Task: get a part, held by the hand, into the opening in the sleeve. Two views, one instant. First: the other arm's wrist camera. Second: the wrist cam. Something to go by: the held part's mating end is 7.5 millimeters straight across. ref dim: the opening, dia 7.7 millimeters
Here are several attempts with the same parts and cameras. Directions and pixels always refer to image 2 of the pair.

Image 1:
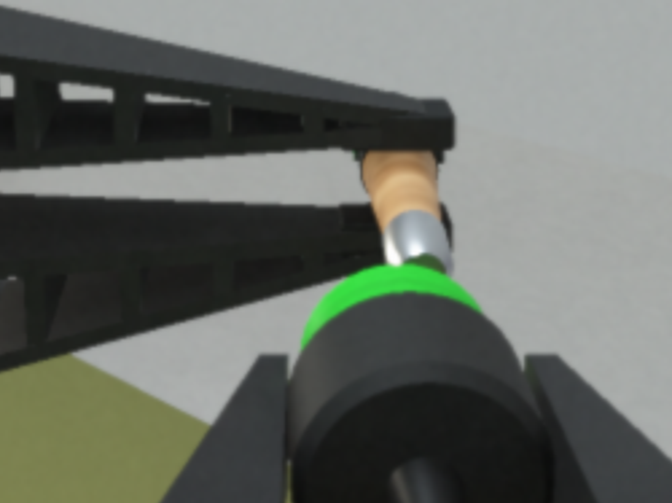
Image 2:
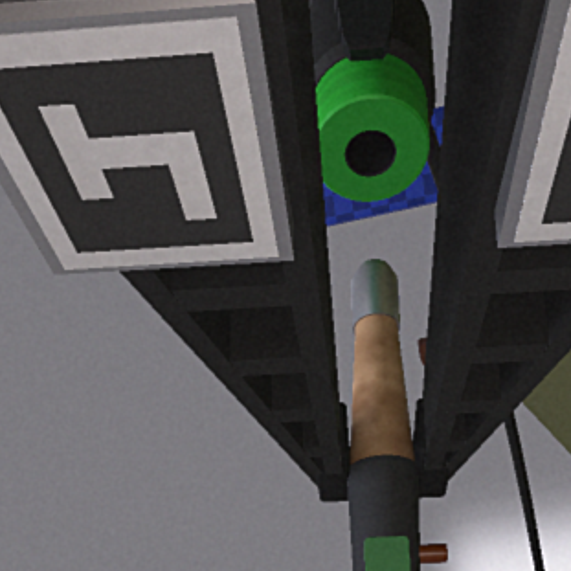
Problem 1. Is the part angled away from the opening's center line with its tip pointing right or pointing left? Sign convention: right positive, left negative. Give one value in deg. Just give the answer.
0
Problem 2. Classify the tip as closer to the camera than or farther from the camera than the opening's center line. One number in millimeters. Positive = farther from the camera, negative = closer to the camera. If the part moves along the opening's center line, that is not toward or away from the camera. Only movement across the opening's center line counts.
4.7
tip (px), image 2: (374, 271)
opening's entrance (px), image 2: (370, 154)

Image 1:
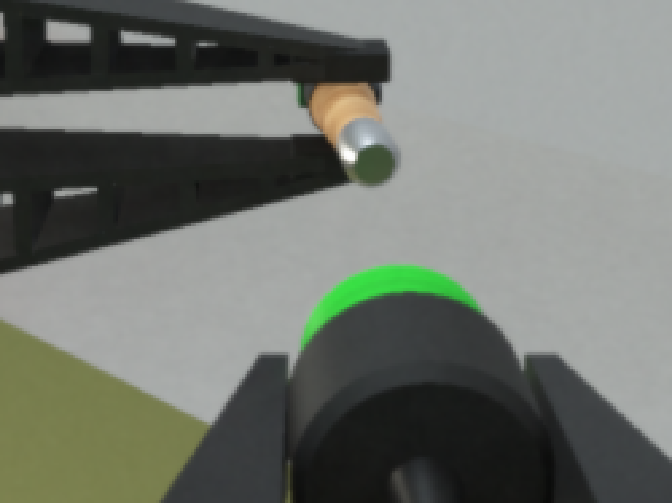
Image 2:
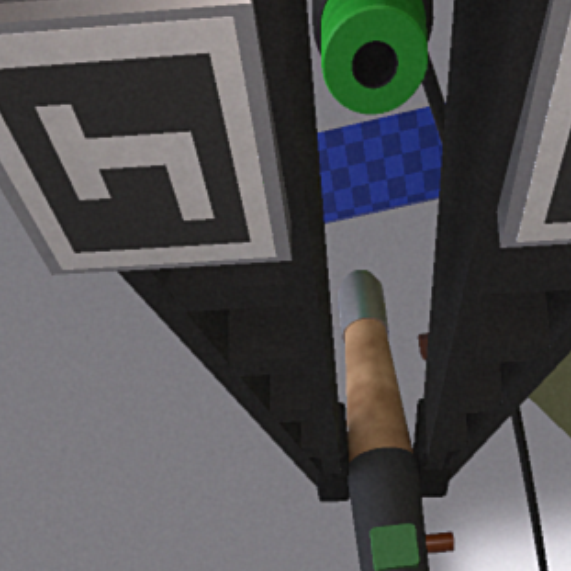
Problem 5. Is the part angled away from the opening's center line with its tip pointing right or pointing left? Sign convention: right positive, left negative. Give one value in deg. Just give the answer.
-4
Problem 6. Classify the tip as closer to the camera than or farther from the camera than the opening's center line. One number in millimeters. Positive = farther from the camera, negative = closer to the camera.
1.4
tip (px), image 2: (359, 282)
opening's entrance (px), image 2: (374, 65)
